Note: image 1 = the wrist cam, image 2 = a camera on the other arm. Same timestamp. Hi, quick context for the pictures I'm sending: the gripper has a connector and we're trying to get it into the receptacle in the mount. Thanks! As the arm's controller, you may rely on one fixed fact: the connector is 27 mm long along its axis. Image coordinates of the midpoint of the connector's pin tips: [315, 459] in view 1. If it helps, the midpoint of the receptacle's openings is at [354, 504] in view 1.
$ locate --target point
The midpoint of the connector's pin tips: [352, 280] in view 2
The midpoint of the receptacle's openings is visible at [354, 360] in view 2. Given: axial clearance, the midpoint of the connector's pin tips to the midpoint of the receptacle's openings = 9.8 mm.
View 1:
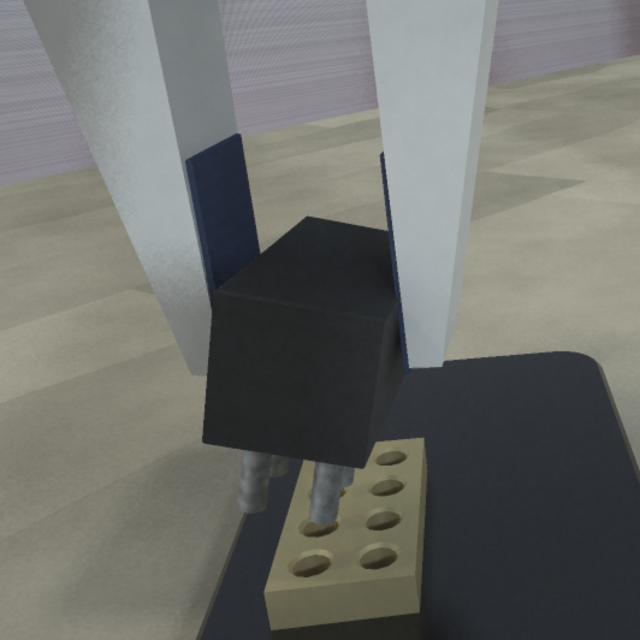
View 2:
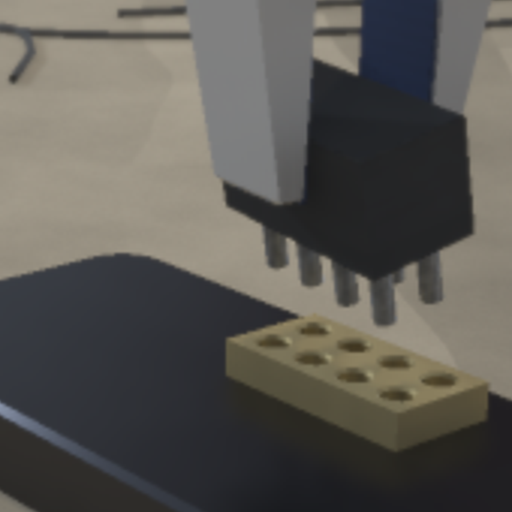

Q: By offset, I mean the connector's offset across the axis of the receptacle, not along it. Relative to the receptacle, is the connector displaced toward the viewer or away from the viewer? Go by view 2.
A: Away from the viewer

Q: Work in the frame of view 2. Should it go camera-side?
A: Yes.

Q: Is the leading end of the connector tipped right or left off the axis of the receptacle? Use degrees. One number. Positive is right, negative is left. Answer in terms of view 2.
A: +8.4

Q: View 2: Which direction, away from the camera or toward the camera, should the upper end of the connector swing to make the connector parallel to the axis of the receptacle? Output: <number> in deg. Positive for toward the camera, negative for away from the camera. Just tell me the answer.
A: -10.2

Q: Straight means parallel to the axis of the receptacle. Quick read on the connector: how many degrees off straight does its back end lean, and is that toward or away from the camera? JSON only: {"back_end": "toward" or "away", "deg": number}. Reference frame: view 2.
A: {"back_end": "toward", "deg": 10.2}

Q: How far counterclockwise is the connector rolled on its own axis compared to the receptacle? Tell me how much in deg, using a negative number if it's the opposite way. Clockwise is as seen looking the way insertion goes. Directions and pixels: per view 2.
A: -6.9

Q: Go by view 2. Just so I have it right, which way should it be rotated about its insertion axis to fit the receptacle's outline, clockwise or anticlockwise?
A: Anticlockwise
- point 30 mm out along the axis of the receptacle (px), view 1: [325, 296]
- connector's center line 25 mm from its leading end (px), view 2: [333, 116]
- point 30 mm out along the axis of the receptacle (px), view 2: [366, 149]
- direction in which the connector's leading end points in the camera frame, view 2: [0.18, 0.85, 0.50]
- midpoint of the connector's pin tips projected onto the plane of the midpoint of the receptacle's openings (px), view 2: [349, 346]
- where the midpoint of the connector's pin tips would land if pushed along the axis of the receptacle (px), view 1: [325, 525]
